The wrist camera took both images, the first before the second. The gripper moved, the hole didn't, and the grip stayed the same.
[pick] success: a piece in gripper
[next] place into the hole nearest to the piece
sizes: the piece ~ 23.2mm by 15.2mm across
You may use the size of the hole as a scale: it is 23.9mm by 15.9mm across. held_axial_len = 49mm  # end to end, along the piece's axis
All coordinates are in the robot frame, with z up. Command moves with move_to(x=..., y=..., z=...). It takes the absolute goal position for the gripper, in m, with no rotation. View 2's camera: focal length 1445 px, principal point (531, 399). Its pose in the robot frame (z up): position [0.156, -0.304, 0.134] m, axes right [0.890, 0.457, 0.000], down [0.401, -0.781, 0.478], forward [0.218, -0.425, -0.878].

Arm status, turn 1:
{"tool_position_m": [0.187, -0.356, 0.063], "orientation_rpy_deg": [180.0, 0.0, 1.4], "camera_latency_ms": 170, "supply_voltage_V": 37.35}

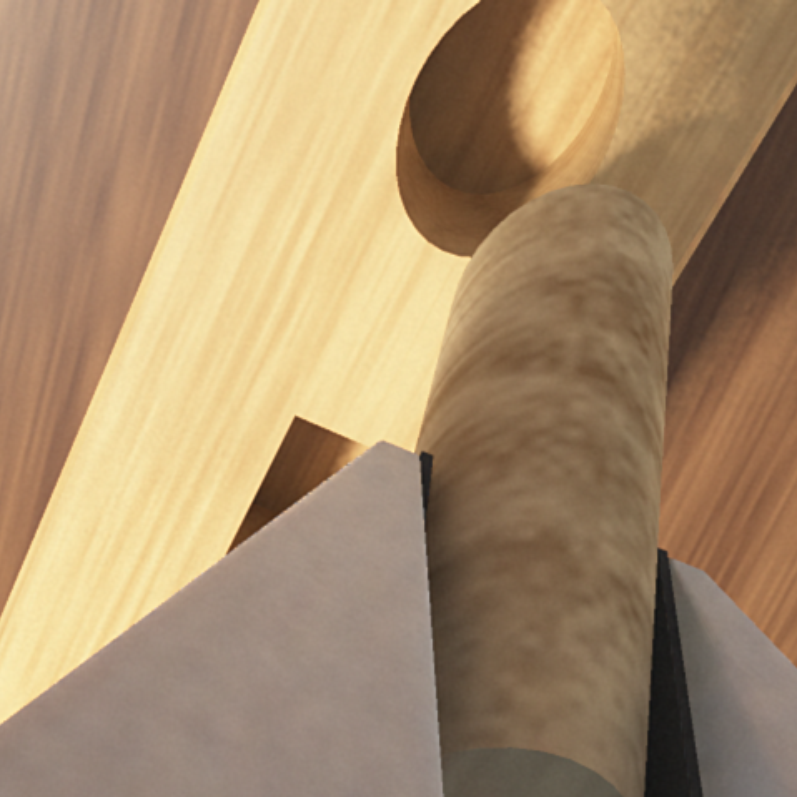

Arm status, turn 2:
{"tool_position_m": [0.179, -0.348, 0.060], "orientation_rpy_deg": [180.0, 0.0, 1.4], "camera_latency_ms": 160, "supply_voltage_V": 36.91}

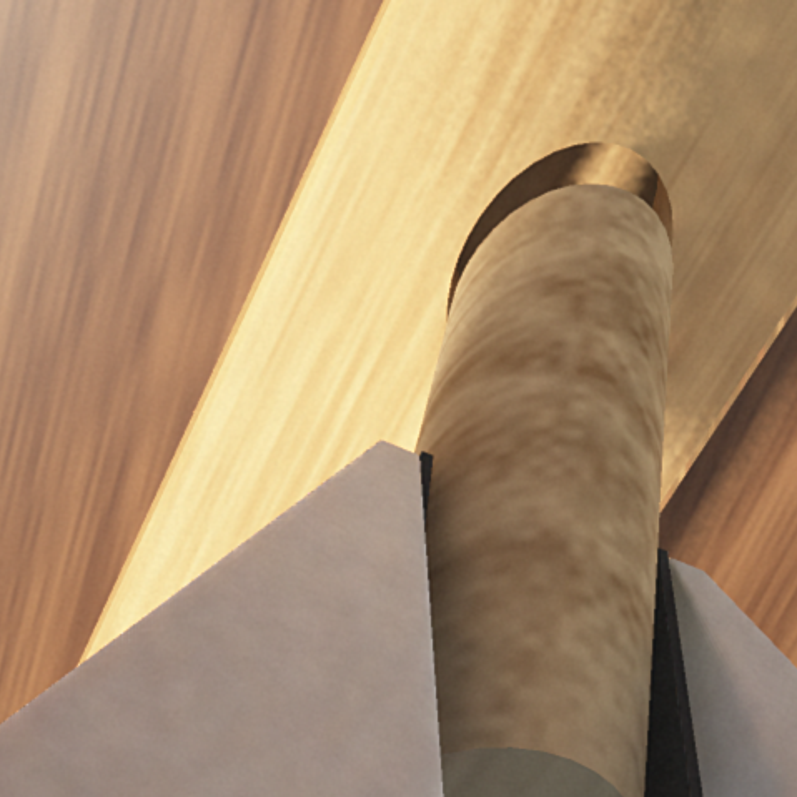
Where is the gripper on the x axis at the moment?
0.179
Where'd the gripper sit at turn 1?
[0.187, -0.356, 0.063]
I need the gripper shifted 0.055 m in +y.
move_to(x=0.179, y=-0.293, z=0.060)
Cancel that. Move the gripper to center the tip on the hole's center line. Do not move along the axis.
move_to(x=0.179, y=-0.348, z=0.060)
